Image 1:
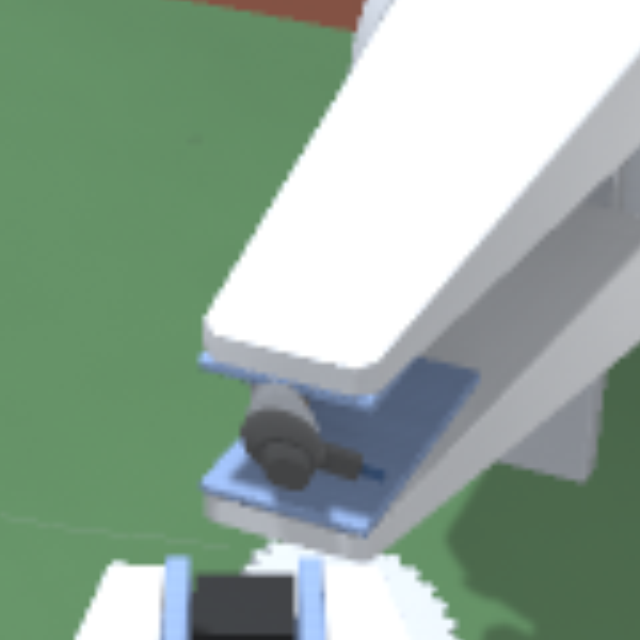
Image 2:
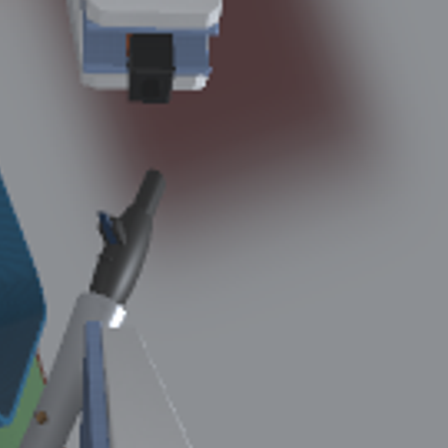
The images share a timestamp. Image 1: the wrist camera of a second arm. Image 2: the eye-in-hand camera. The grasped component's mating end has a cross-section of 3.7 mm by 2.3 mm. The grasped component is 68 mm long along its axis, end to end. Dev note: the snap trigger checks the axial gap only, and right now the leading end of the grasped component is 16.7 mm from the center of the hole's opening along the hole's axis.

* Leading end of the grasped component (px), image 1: (287, 474)
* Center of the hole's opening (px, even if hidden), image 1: (244, 602)
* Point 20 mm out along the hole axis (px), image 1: (245, 446)
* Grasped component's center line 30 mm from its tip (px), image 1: (276, 405)
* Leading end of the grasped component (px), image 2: (156, 178)
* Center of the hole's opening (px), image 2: (151, 88)
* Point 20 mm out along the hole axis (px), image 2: (158, 216)
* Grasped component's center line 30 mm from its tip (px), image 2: (65, 391)
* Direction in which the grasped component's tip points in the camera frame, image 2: [0.35, -0.71, 0.61]
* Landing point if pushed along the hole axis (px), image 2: (150, 72)
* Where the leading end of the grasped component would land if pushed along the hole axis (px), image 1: (291, 607)

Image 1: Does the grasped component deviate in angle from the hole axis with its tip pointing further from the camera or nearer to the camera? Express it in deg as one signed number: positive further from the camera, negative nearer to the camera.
-21.5

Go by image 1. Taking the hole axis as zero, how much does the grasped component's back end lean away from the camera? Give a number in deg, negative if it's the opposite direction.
21.5

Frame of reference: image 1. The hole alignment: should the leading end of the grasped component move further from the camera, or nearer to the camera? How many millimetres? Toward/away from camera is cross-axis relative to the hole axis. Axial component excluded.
Nearer, 0.5 mm

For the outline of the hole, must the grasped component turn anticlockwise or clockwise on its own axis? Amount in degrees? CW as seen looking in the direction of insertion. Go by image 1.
Unclear from this view: somewhere between 34.0° clockwise and 5.0° clockwise. I'd look again from closer, or from another side.

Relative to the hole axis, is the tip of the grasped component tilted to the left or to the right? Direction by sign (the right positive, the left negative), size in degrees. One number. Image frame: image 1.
1.2

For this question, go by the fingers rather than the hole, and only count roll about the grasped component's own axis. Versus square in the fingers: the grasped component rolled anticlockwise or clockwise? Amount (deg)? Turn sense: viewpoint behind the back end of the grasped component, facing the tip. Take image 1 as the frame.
Can't tell exactly from this view: somewhere between 3.0° anticlockwise and 31.0° anticlockwise. I'd look again from closer, or from another side.

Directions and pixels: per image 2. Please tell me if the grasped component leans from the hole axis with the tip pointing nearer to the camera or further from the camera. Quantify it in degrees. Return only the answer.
Further, 2.0°
